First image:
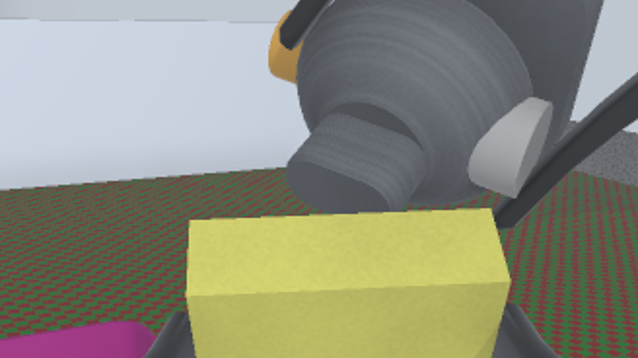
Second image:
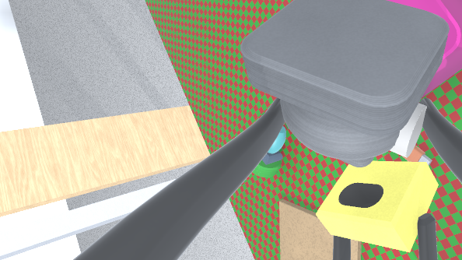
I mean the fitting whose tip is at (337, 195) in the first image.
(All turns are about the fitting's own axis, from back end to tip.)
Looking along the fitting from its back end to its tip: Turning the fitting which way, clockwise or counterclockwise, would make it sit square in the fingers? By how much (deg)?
counterclockwise, 28.2°

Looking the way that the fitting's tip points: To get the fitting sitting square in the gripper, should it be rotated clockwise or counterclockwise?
counterclockwise

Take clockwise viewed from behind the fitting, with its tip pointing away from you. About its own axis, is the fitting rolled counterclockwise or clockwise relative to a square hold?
clockwise

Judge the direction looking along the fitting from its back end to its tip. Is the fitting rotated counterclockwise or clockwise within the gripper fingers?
clockwise
